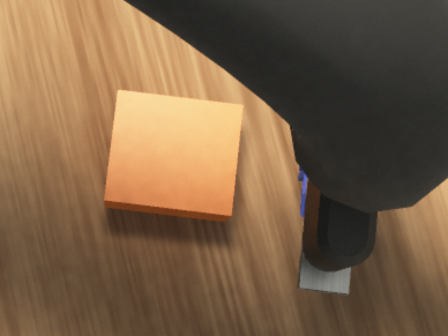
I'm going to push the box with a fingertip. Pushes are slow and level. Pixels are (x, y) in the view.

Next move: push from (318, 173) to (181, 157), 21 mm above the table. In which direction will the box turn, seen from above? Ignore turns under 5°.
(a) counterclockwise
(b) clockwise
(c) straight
c
